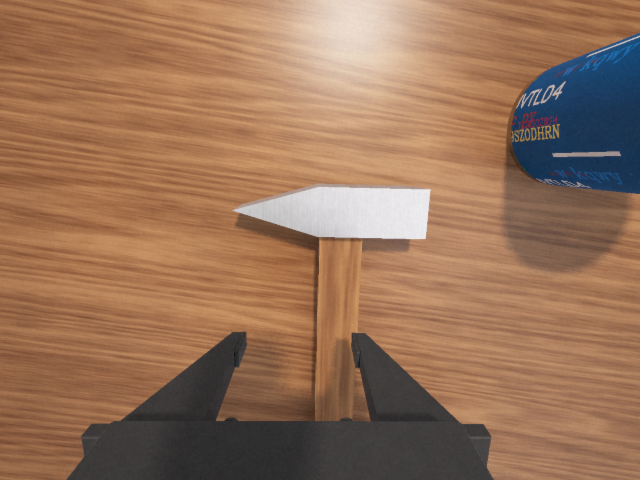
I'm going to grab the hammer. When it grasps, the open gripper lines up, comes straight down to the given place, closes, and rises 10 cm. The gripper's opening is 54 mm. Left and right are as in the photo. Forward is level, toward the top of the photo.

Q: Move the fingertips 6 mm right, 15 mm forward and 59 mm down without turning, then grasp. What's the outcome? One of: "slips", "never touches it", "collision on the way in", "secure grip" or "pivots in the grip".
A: collision on the way in

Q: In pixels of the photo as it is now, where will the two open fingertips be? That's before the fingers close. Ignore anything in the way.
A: (271, 273) and (352, 274)
